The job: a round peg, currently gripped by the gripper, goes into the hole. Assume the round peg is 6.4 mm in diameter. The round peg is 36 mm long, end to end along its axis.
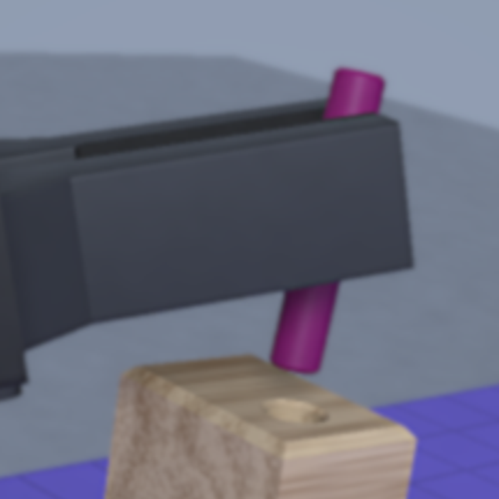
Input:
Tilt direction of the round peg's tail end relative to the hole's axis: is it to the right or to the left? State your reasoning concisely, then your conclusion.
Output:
Tip at (293, 369)
30 mm back along its center line: (349, 123)
If it were straight, that would be at (332, 123)
The difference has a component of 17.2 px to the right
At about 8.57 px/mm, that's 17.2 / 8.57 = 2.0 mm
Its tail end leans asin(2.0 / 30) = 4° that way, so its tip points to the left
=> right
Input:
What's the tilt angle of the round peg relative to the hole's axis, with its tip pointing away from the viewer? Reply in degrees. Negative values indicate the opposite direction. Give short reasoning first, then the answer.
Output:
If it were straight, the round peg would be seen about 73° from end-on
It's seen about 83° from end-on
Its tail end leans 83 - 73 = 10° away from the viewer, so its tip points toward the viewer
=> -10
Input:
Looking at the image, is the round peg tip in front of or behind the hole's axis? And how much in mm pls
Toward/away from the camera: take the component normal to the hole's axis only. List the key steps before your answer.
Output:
Tip at (293, 369), hole at (294, 411)
Gap along the axis ≈ 4.8 mm
Pushed straight in, it lands at (287, 407)
Its miss has a component of 2.8 px away from the viewer
Scale that way ≈ 2.53 px/mm
Offset = 2.8 / 2.53 = 1.1 mm
=> 1.1 mm behind
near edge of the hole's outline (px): (293, 420)
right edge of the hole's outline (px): (324, 416)
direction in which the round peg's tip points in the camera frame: [-0.22, 0.97, 0.13]
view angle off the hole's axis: 72°
